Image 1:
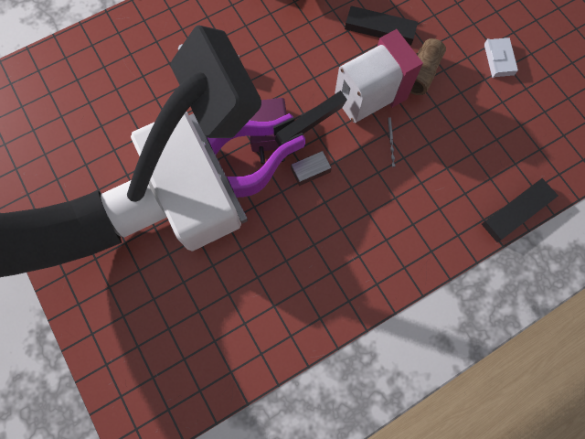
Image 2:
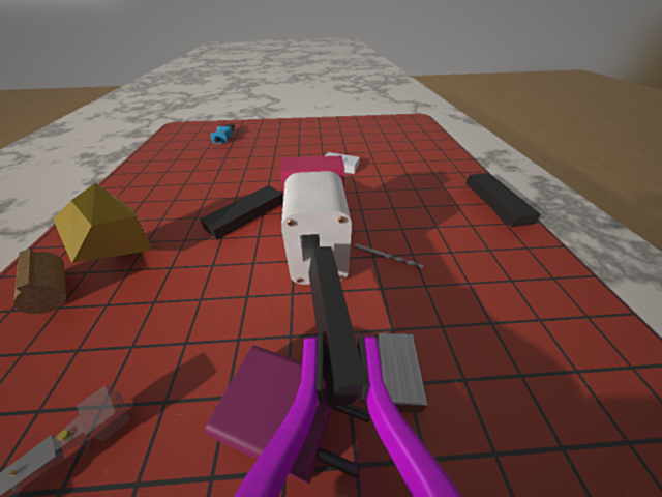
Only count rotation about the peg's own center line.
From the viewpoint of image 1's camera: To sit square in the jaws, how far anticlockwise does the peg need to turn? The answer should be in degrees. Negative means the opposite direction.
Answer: 11

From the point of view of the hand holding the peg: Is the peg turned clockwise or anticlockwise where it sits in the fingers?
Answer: Clockwise

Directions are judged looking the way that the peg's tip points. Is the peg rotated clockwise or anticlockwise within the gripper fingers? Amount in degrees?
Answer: Clockwise, 11 degrees

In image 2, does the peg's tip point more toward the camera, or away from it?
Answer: Away
